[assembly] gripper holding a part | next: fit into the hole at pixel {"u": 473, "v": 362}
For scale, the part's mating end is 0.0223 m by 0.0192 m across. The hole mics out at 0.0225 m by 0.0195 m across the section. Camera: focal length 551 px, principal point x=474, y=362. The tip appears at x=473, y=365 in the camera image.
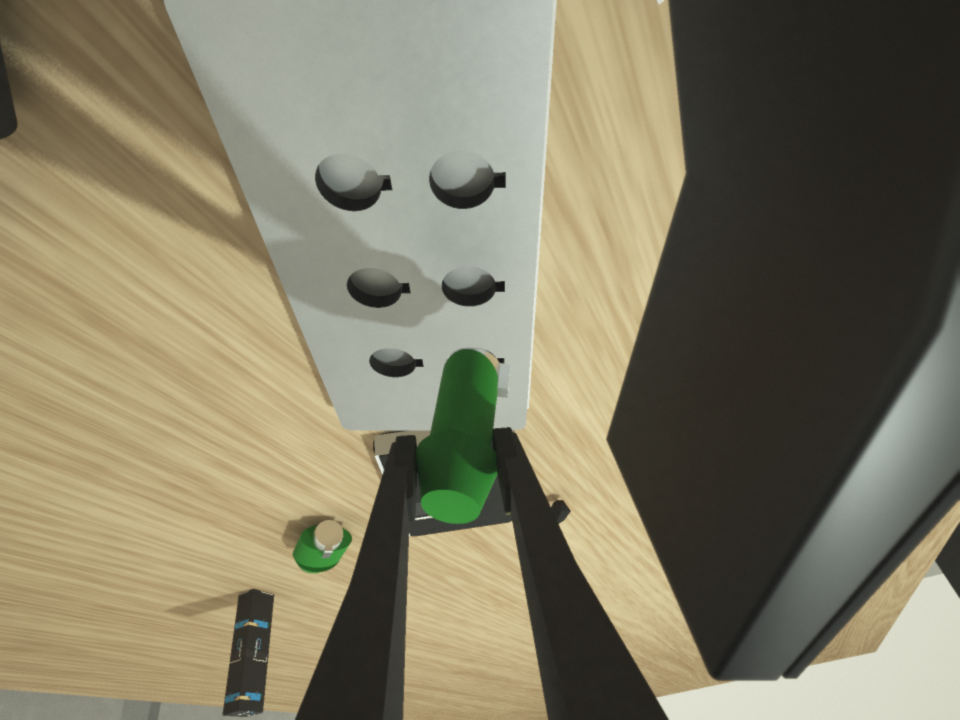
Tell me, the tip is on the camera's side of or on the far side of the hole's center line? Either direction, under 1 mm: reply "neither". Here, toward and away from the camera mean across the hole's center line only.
Camera's side
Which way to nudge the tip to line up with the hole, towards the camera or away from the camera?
Away
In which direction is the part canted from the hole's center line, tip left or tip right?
Right
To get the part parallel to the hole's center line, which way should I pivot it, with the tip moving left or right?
Left
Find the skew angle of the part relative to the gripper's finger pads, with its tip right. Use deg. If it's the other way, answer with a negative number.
12
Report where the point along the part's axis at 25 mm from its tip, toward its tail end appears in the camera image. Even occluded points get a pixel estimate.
x=463, y=427
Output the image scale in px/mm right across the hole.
2.4
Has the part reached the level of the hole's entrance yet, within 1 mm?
No
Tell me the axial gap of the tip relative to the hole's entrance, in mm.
26.4
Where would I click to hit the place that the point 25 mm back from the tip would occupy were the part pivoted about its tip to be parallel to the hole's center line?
x=471, y=428
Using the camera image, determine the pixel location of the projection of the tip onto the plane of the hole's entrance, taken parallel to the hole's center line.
x=474, y=309
